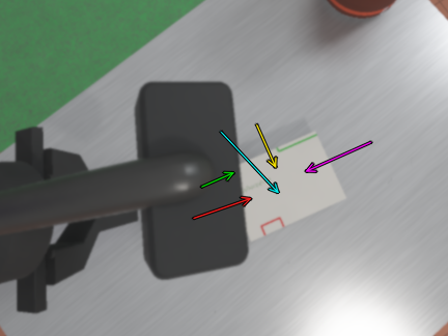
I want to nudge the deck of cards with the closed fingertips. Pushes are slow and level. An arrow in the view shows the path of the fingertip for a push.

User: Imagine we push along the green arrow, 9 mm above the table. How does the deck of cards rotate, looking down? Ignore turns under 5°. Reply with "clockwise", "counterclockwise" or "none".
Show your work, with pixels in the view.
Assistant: The push goes from (201, 186) to (233, 172).
In the view, it goes mostly right.
The center of mass is at (283, 185).
The push's line passes above the center of mass.
Pushing right, above the center of mass, turns it clockwise.
Answer: clockwise
